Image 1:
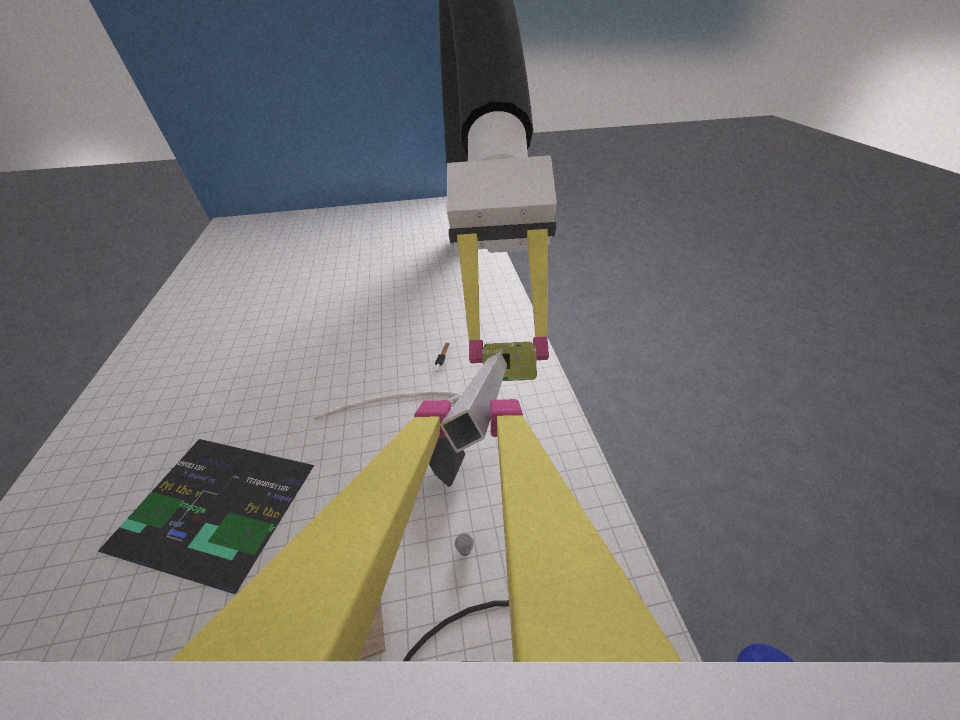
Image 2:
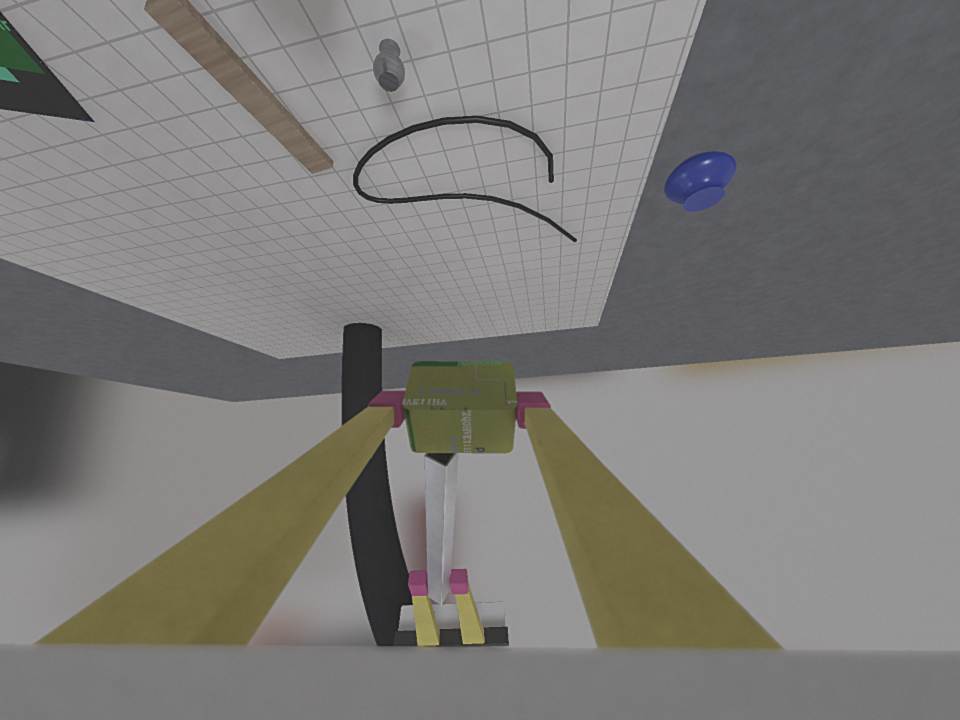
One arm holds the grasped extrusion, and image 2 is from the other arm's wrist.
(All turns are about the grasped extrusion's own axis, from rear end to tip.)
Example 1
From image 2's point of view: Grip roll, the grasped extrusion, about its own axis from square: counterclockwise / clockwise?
clockwise

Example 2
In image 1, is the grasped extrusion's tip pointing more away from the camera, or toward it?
away

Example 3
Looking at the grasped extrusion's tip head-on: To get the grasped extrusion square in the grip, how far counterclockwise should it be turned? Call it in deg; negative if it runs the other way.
+29

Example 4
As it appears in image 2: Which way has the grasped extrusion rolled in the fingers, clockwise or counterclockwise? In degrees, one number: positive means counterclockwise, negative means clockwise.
-29

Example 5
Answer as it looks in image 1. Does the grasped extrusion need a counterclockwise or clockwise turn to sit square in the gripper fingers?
clockwise
